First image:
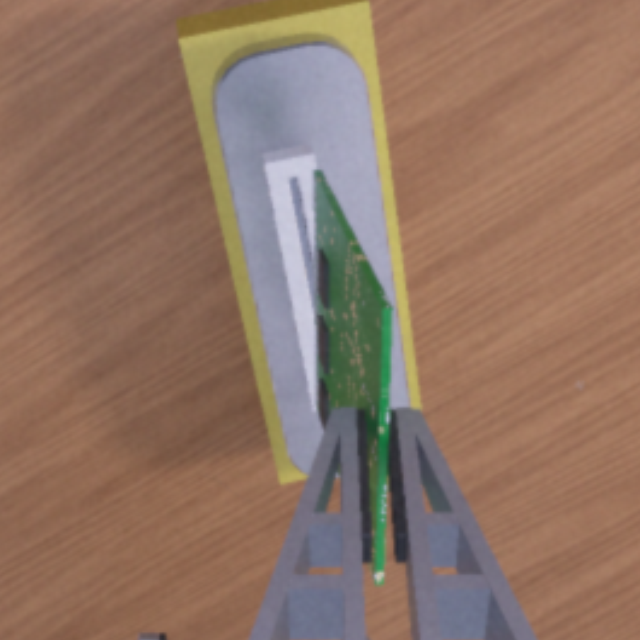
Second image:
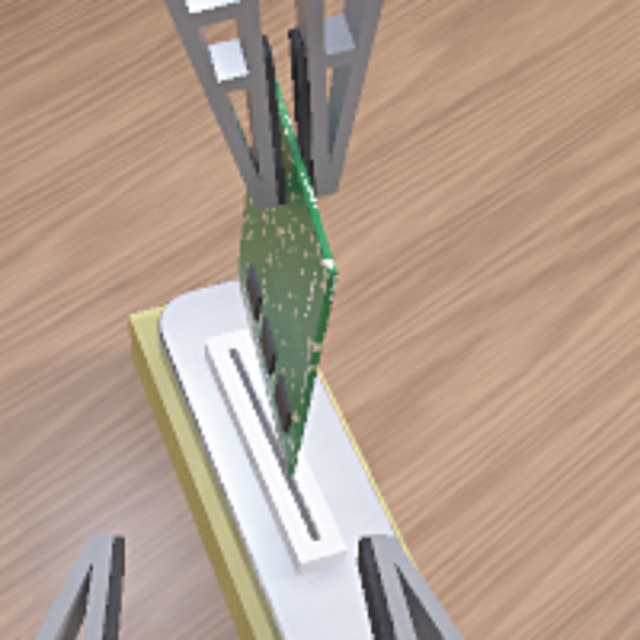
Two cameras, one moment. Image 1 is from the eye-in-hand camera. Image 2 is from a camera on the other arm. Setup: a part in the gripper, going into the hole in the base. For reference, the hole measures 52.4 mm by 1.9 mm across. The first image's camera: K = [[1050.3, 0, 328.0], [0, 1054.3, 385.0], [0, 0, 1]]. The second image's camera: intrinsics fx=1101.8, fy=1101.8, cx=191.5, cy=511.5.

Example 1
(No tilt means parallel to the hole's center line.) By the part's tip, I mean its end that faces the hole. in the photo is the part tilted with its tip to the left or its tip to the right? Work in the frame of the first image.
left
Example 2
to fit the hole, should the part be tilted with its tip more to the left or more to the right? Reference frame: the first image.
right
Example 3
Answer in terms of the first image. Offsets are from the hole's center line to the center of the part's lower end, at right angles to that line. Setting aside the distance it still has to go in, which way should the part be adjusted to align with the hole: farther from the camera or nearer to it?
Farther
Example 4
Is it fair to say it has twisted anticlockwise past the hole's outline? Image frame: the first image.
No
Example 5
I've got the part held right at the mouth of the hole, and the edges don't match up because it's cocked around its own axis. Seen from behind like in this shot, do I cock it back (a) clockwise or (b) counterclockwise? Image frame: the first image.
b
